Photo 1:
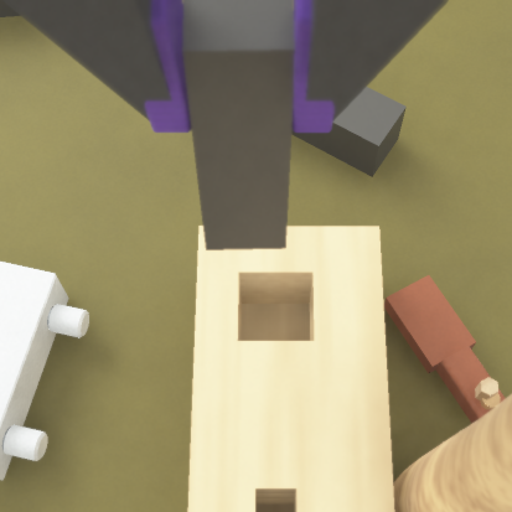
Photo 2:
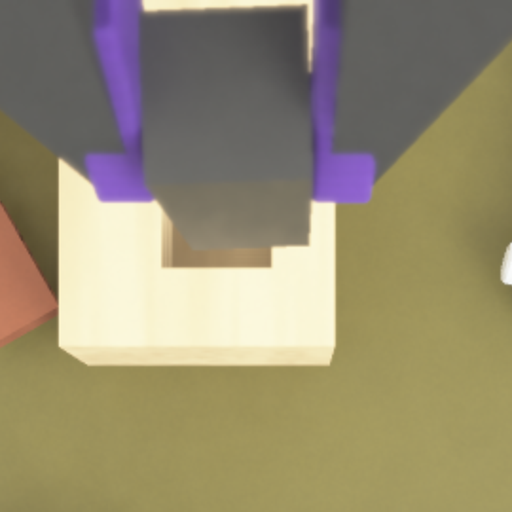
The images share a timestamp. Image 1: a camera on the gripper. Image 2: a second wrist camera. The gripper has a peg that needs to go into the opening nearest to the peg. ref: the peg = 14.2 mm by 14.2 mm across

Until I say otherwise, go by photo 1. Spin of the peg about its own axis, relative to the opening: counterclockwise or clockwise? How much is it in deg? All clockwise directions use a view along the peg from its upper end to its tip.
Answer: counterclockwise, 2°
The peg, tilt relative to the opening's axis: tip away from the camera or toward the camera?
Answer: toward
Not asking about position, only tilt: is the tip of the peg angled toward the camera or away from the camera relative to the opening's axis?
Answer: toward
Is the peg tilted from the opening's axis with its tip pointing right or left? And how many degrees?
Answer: left, 1°
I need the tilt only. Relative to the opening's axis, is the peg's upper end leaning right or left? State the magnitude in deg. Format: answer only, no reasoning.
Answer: right, 1°
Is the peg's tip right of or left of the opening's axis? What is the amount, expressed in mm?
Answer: left, 5.7 mm
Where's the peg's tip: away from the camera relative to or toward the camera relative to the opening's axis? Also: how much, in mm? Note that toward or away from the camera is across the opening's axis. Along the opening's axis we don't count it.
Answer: away, 4.3 mm
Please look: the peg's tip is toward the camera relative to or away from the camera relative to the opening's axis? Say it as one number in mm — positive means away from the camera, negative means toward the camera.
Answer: 4.3
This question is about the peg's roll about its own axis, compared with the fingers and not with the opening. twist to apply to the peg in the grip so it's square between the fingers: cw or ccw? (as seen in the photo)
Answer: cw
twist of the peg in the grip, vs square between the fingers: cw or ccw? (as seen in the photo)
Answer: ccw
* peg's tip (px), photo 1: (245, 216)
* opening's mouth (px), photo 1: (276, 305)
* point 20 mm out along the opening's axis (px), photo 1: (276, 264)
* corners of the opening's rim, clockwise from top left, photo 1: (238, 271), (313, 271), (314, 341), (237, 341)
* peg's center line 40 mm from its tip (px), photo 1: (239, 49)
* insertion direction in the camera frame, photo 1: [-0.01, 0.37, 0.93]
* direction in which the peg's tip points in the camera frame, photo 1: [-0.01, 0.44, 0.90]
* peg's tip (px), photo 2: (249, 188)
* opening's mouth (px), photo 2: (216, 212)
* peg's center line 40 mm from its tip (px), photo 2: (230, 113)
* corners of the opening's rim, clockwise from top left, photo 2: (161, 157), (272, 156), (272, 268), (161, 268)
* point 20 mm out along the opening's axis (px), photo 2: (207, 177)
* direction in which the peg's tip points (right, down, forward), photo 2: [0.01, -0.09, 1.00]
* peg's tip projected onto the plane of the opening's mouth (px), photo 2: (256, 241)
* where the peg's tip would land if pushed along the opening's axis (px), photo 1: (249, 288)
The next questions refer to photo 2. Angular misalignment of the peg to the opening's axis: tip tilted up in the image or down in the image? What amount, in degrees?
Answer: up, 5°
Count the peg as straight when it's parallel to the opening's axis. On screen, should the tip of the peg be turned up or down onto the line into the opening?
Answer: down
